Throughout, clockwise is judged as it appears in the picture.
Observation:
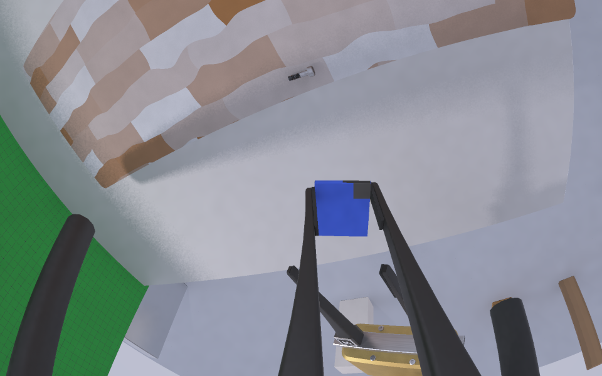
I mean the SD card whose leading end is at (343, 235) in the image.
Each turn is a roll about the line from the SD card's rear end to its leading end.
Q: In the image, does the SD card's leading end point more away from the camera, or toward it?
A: Away

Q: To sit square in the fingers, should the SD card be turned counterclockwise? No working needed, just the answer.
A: Yes
